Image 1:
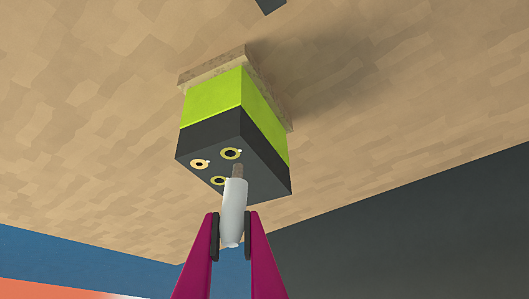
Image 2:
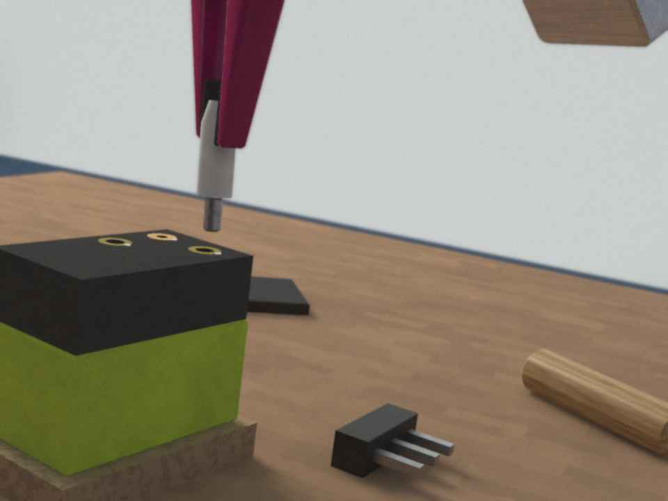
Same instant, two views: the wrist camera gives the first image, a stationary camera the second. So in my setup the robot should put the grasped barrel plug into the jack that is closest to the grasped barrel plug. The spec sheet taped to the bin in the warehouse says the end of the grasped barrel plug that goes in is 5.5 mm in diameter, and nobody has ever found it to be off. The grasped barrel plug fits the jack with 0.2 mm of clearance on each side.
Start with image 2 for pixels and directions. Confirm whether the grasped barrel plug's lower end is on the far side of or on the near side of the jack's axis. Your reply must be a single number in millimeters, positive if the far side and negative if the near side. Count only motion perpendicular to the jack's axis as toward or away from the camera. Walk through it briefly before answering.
Image 2: tip at (211, 231), jack at (204, 250)
Image 1: tip at (238, 164), jack at (230, 153)
Let g be the gap along the axis, d the offset away from image 2's camera, and s the offset to the right in image 2
s ≈ 1.5 mm
In image 2 it looks 6.2 mm out along the axis: 0.98 g + 0.22 d = 6.2
In image 1 it looks 4.5 mm across the axis (right is positive): -0.97 d + 0.24 s = 4.5
Solving: g = 7.3 mm, d = -4.3 mm
Answer: -4.3

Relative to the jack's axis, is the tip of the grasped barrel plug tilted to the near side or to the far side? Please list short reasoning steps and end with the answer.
If it were straight, the grasped barrel plug would be seen about 78° from end-on
It's seen about 82° from end-on
Its tail end leans 82 - 78 = 4° to the far side, so its tip points to the near side
Answer: near side
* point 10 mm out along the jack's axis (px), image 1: (229, 169)
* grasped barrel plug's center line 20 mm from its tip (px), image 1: (234, 200)
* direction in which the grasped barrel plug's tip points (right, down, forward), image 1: [0.05, -0.78, 0.62]
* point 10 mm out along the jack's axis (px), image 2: (207, 219)
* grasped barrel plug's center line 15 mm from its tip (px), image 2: (215, 183)
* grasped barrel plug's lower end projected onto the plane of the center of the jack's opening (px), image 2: (209, 253)
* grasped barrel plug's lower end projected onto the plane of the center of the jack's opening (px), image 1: (238, 153)

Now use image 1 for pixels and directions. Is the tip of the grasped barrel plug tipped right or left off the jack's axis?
right

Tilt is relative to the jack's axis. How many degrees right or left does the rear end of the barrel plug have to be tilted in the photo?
4° right.
